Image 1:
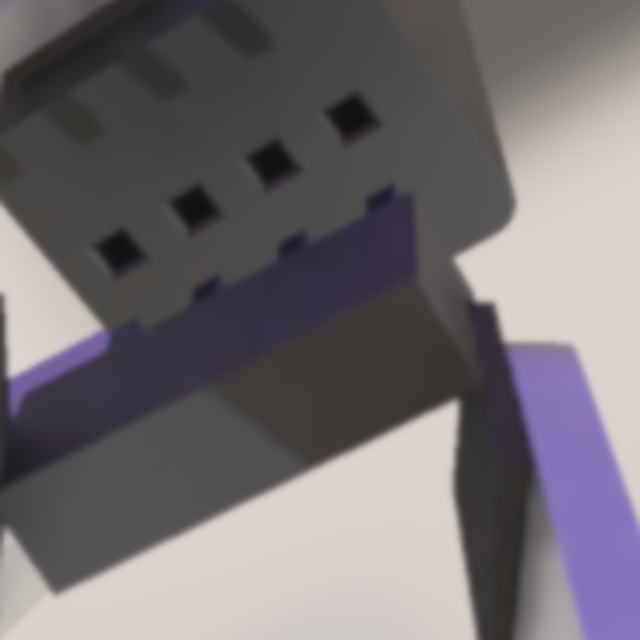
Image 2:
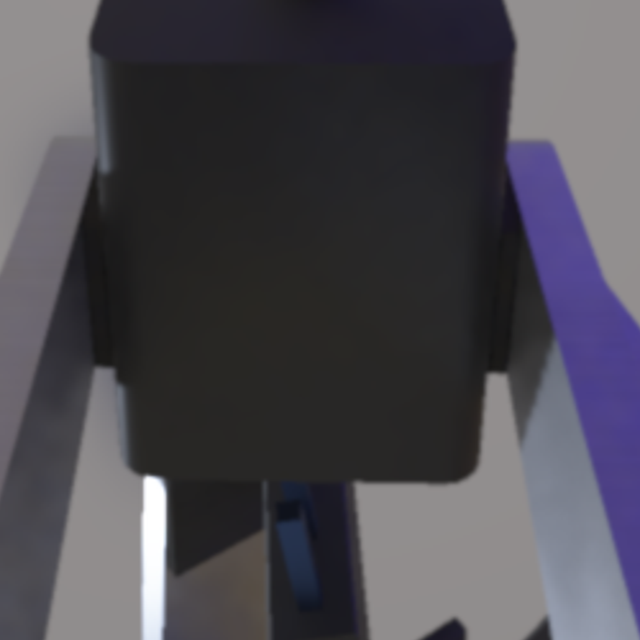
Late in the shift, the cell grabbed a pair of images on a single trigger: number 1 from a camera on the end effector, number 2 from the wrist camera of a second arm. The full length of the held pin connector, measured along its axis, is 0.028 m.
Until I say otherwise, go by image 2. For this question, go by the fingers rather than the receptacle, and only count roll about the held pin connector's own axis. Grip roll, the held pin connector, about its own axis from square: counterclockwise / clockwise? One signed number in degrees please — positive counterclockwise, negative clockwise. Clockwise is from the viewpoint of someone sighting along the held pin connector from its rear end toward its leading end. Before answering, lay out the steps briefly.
Across its leading end, its midline runs from x=272, y=414 to x=295, y=411
Square in the fingers, that would run from x=274, y=419 to x=293, y=407
So it's rolled about 32° counterclockwise
=> 32
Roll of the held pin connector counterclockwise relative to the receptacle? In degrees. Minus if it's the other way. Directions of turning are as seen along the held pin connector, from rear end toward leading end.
-3
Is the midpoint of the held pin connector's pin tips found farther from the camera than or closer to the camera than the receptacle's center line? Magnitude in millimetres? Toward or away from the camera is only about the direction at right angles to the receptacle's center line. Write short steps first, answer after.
Image 2: leading end at x=284, y=413, receptacle at x=306, y=339
Image 1: leading end at x=256, y=270, receptacle at x=231, y=188
Let g be the gap along the axis, d the offset away from image 2's camera, and s the offset to the right in image 2
s ≈ -2.3 mm
In image 2 it looks 7.4 mm out along the axis: 0.73 g - 0.68 d - 0.01 s = 7.4
In image 1 it looks 2.2 mm across the axis (right is positive): 0.82 d - 0.57 s = 2.2
Solving: g = 11.1 mm, d = 1.1 mm
=> 1.1 mm farther
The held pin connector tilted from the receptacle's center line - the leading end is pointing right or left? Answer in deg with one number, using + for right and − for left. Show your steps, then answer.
Leading end at x=284, y=413
20 mm back along its center line: x=314, y=541
If it were straight, that would be at x=284, y=547
The difference has a component of 30.2 px right
At about 9.02 px/mm, that's 30.2 / 9.02 = 3.3 mm
Its rear end leans asin(3.3 / 20) = 9° that way, so its leading end points left
=> -9
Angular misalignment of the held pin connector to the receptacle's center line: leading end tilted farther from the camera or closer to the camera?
Closer
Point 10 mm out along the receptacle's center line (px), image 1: x=229, y=249
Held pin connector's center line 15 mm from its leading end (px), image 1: x=243, y=352
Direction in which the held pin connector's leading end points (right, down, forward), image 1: [0.08, -0.28, 0.96]
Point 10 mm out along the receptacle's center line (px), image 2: x=306, y=414
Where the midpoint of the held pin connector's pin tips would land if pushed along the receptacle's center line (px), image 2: x=283, y=331
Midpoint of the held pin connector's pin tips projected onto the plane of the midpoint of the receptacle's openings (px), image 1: x=256, y=201
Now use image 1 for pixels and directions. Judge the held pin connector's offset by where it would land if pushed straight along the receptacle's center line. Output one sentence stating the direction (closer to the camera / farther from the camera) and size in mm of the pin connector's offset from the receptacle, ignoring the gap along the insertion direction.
The pin connector is 1.3 mm farther from the camera.
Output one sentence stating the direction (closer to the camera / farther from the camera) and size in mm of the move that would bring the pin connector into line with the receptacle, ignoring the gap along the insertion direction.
Move it 1.3 mm closer to the camera.
